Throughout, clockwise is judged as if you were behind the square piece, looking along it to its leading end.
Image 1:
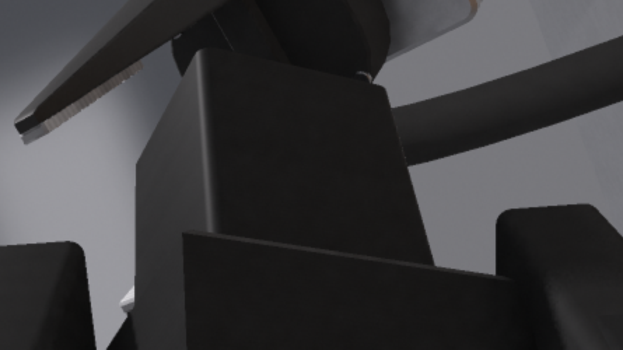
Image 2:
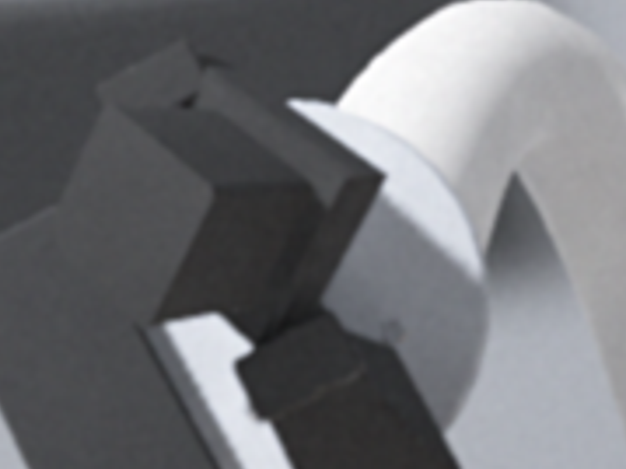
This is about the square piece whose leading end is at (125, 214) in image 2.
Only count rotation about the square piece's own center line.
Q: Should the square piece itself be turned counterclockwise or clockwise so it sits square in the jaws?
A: Counterclockwise
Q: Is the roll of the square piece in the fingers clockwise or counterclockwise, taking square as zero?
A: Clockwise
